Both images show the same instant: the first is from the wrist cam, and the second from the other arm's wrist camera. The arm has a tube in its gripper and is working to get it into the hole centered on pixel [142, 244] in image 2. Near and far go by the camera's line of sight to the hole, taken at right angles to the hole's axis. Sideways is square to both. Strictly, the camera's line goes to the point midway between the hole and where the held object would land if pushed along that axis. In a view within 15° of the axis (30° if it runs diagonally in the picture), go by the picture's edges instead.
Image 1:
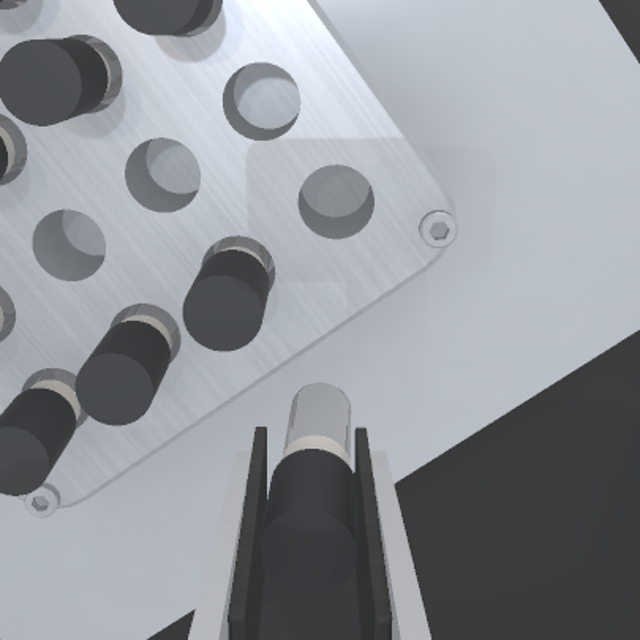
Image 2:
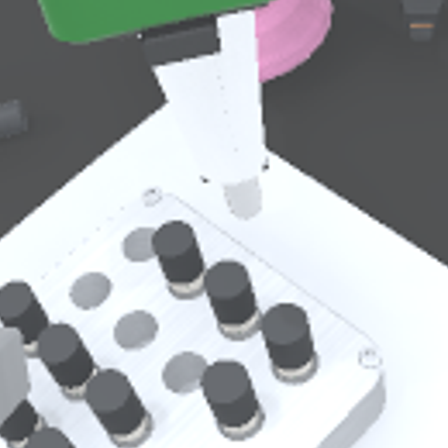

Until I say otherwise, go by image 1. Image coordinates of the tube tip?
(321, 407)
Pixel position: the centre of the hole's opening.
(336, 202)
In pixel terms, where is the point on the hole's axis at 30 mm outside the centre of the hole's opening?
(338, 252)
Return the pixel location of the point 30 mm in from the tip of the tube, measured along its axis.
(310, 521)
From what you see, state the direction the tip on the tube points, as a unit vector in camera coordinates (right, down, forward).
[0.07, -0.24, 0.97]
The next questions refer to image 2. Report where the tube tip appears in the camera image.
(245, 205)
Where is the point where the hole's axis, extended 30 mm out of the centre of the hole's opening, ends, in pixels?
(115, 178)
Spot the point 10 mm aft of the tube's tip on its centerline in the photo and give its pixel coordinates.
(240, 184)
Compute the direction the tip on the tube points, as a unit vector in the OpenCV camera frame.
[-0.03, 0.54, 0.84]
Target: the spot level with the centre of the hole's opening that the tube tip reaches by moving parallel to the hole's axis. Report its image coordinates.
(251, 226)
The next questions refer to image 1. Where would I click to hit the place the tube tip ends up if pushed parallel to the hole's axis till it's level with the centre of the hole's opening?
(321, 381)
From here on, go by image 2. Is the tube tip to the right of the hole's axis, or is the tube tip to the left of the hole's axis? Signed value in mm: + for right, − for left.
32
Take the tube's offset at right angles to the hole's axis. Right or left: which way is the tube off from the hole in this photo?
It's off to the right.
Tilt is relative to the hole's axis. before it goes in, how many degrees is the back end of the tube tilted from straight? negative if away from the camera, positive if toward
+2°
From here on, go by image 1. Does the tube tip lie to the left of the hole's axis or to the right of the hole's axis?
Left
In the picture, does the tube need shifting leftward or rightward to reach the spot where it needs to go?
It needs shifting rightward.
